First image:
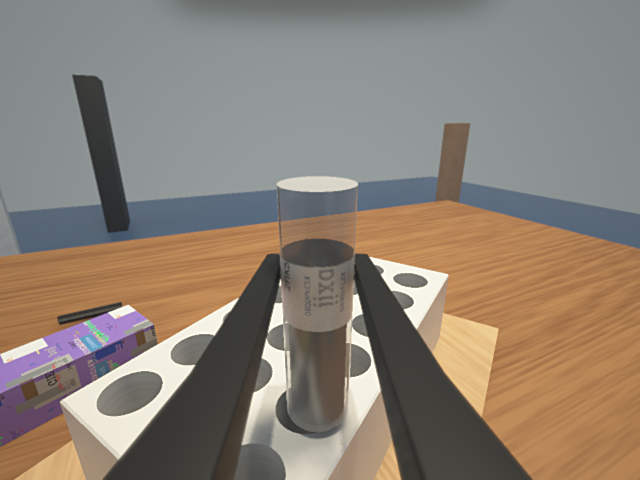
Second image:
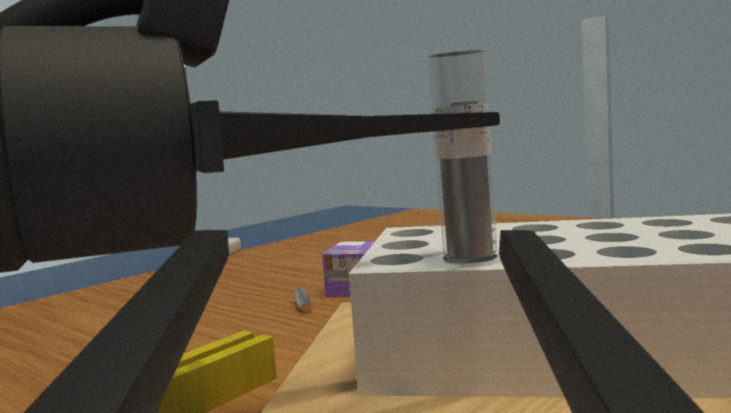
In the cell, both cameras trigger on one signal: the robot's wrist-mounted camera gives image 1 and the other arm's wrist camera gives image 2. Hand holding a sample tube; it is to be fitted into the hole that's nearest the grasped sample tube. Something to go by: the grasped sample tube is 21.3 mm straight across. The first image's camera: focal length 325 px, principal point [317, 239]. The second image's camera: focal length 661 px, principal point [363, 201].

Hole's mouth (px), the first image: [306, 406]
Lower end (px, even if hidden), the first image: [317, 406]
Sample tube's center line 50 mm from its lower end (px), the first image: [317, 278]
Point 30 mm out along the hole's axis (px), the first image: [305, 335]
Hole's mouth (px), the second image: [469, 256]
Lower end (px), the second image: [470, 253]
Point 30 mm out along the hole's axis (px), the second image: [466, 183]
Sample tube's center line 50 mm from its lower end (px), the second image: [460, 127]
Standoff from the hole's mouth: 2.3 mm
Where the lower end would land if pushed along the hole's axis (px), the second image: [470, 259]
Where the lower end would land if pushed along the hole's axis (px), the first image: [317, 411]
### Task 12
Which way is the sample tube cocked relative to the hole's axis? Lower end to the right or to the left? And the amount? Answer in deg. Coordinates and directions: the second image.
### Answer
Right, 1°
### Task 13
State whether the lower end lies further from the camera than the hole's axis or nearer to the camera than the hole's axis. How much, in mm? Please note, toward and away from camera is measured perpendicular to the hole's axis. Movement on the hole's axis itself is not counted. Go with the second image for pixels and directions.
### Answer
Nearer, 4.7 mm
